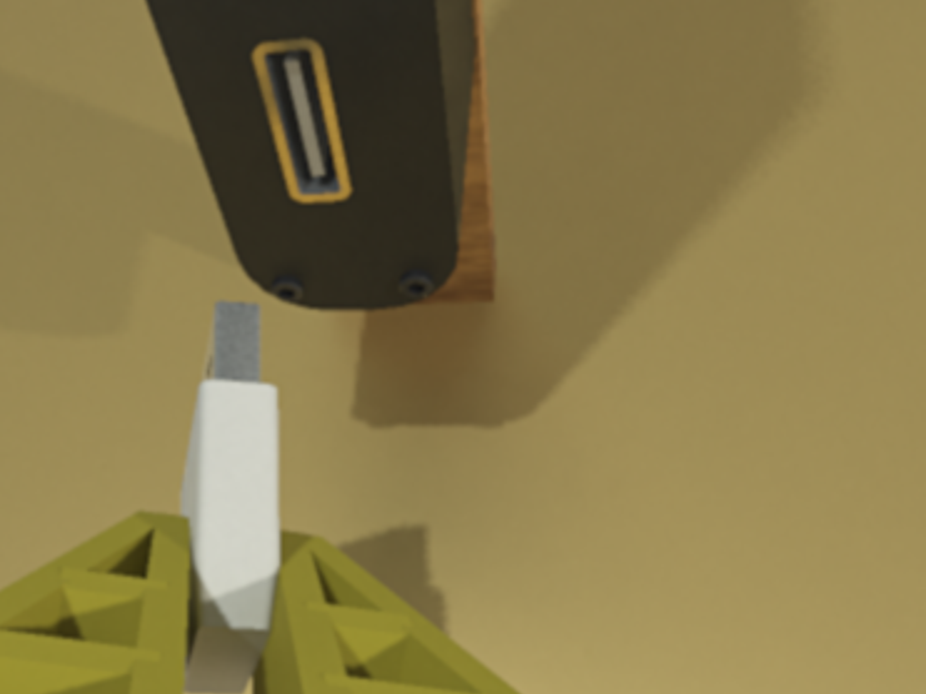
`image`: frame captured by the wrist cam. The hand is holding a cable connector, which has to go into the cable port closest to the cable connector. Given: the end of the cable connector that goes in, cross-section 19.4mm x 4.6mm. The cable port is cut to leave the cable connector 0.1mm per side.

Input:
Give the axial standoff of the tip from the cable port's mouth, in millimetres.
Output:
23.1 mm

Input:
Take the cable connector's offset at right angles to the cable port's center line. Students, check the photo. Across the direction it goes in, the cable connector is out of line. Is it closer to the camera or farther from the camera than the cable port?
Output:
Farther

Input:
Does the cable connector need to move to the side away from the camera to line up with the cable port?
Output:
No

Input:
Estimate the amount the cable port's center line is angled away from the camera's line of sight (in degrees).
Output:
44 degrees

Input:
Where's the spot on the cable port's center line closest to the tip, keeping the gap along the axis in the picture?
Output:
[274, 299]

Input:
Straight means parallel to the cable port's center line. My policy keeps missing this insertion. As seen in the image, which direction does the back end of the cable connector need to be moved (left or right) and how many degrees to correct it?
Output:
Left, 8 degrees

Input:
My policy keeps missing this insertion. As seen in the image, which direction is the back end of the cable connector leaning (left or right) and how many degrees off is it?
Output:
Right, 8 degrees

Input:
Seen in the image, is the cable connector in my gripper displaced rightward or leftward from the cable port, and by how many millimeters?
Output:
Leftward, 3.7 mm

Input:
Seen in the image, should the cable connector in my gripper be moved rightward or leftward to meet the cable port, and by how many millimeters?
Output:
Rightward, 3.7 mm

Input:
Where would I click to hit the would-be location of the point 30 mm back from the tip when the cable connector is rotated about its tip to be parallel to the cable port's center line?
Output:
[177, 616]

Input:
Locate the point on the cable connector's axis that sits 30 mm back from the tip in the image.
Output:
[223, 619]

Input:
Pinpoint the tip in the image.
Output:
[226, 357]

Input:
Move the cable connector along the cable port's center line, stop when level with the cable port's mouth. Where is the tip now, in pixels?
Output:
[258, 194]

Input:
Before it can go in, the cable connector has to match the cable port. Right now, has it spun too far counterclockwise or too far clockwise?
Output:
clockwise

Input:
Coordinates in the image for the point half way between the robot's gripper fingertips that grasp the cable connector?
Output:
[222, 575]

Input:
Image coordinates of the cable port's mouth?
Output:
[304, 127]
